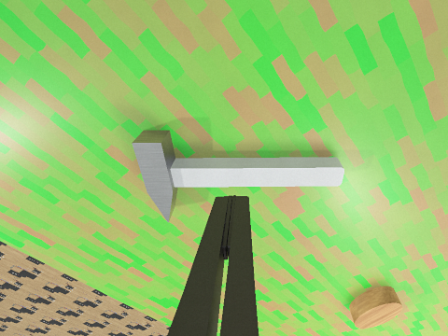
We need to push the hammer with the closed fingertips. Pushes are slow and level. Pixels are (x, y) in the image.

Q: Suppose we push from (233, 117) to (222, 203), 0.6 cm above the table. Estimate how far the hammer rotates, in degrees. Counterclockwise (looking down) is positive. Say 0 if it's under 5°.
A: -49

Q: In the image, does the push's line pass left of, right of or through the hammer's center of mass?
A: Right of it

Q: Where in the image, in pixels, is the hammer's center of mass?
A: (170, 171)

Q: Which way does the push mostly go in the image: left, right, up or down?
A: down
